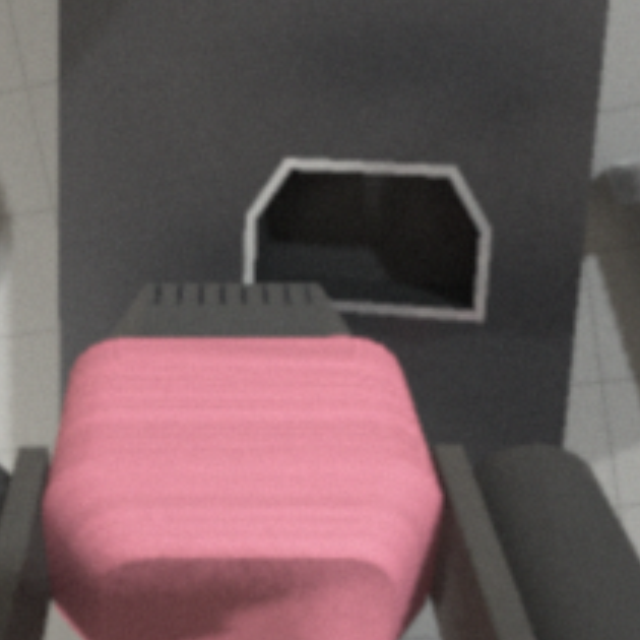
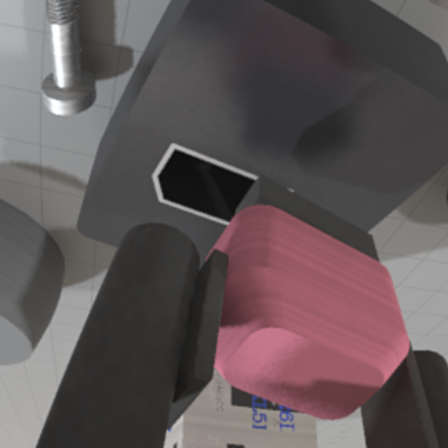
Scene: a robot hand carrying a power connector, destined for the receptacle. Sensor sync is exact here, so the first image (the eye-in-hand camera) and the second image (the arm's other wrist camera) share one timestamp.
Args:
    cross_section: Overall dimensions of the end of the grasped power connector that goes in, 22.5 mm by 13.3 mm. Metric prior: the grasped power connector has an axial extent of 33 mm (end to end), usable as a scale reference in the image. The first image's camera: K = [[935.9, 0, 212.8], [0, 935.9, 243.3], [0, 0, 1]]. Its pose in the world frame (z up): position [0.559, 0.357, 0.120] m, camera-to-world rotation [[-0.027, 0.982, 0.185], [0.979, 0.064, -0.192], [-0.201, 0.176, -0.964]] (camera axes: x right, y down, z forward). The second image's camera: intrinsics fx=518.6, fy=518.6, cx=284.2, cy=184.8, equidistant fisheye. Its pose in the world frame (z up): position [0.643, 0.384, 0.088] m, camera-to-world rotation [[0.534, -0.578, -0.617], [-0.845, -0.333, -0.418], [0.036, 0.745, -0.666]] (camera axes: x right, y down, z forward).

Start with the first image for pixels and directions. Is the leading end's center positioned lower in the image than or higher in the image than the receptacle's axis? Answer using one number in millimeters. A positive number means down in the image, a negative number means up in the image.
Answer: 8.6
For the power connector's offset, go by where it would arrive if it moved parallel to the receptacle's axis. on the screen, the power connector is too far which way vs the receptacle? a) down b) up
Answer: a
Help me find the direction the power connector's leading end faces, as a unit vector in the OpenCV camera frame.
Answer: [-0.01, -0.46, 0.89]
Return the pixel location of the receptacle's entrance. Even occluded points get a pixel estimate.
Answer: (364, 238)
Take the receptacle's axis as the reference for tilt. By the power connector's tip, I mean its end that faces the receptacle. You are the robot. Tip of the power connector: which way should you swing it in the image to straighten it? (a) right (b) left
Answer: a
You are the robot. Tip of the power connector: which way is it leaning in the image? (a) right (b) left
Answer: b
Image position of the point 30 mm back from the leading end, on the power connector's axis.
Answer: (243, 591)
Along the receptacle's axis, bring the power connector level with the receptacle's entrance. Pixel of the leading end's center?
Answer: (250, 314)
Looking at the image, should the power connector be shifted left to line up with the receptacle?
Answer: No
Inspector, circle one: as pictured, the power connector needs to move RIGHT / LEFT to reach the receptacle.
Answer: Right
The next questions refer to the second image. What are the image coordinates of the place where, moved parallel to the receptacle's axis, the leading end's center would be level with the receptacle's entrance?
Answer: (293, 185)
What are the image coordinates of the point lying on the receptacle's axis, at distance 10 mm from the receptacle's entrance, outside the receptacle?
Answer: (213, 235)
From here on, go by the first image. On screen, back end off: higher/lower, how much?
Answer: Lower, 17.0°
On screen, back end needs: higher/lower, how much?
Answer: Higher, 17.0°
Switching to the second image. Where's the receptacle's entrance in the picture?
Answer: (216, 192)
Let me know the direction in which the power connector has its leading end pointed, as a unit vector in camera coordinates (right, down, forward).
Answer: [-0.01, -0.46, 0.89]
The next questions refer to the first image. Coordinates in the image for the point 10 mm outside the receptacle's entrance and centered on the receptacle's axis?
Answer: (360, 256)
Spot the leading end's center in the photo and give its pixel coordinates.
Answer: (231, 343)
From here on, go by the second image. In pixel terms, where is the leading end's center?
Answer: (296, 233)
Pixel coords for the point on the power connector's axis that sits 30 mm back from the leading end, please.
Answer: (304, 362)
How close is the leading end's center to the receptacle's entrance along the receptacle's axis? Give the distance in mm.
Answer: 11.1 mm
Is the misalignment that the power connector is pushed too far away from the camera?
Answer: No
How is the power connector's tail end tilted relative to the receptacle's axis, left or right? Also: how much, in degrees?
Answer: Left, 2.3°
